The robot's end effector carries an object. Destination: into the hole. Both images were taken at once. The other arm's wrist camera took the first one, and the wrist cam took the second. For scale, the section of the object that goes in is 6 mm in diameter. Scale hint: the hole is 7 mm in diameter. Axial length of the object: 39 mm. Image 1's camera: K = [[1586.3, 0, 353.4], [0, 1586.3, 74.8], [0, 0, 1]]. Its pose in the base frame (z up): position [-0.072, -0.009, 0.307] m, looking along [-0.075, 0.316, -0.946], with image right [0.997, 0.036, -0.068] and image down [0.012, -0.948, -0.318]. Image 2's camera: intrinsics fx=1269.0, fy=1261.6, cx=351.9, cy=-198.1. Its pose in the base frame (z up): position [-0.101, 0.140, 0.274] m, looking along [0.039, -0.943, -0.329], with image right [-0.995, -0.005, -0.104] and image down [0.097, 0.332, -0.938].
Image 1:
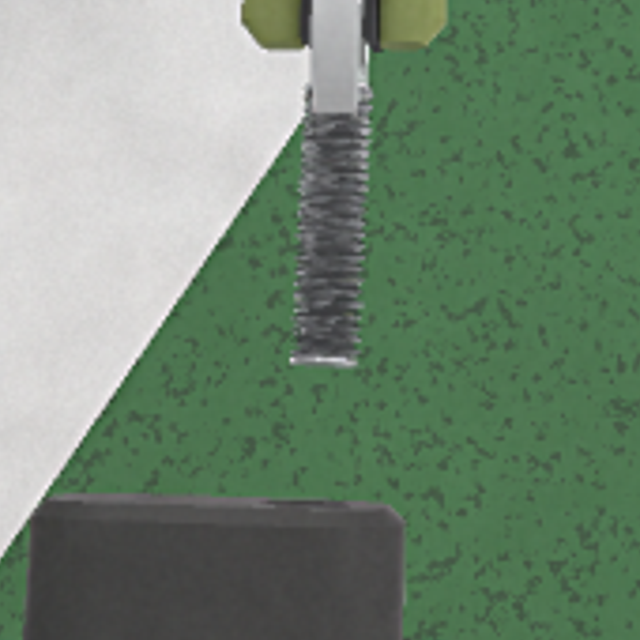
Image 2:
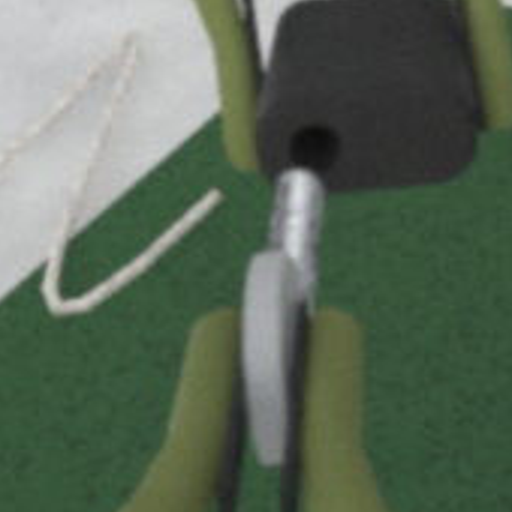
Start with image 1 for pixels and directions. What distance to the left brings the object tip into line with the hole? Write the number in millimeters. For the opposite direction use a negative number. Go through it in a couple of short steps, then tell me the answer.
Tip at [324, 365], hole at [303, 503]
Gap along the axis ≈ 10.8 mm
Pushed straight in, it lands at [320, 504]
Its miss has a component of 17.0 px to the right
Scale that way ≈ 12.62 px/mm
Offset = 17.0 / 12.62 = 1.3 mm
=> 1.3
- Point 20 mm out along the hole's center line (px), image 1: [311, 251]
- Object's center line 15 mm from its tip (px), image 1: [334, 181]
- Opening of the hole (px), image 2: [315, 150]
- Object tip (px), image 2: [299, 190]
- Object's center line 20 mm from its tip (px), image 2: [286, 294]
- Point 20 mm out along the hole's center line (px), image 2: [307, 233]
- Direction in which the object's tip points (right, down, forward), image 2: [0.03, -0.26, 0.96]
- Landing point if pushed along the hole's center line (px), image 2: [304, 147]
